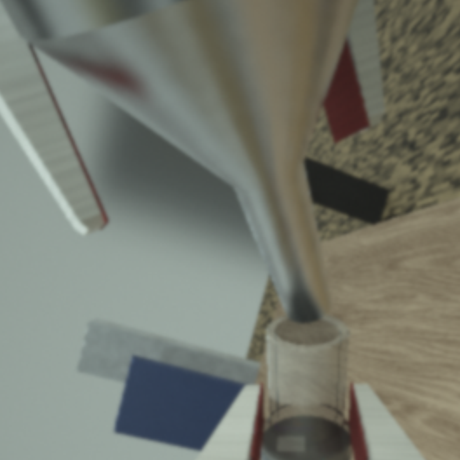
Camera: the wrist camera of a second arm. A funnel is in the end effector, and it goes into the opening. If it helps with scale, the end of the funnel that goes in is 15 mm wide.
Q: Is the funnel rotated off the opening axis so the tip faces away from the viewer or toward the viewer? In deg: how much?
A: away, 15°

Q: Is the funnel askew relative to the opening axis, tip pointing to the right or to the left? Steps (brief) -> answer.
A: Tip at [309, 306]
50 mm back along its center line: [246, 102]
If it were straight, that would be at [312, 74]
The difference has a component of 63.3 px to the left
At about 5.23 px/mm, that's 63.3 / 5.23 = 12.1 mm
Its back end leans asin(12.1 / 50) = 14° that way, so its tip points to the right
So: right

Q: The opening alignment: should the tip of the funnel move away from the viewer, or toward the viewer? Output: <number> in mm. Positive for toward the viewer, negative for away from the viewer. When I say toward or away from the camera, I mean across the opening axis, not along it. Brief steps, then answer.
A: Tip at [309, 306], opening at [307, 329]
Gap along the axis ≈ 2.2 mm
Pushed straight in, it lands at [309, 315]
Its miss has a component of 14.4 px away from the viewer
Scale that way ≈ 1.83 px/mm
Offset = 14.4 / 1.83 = 7.9 mm
So: 7.9
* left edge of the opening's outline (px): [274, 329]
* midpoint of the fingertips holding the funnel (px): [236, 177]
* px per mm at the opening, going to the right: 4.2
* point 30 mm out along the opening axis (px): [309, 200]
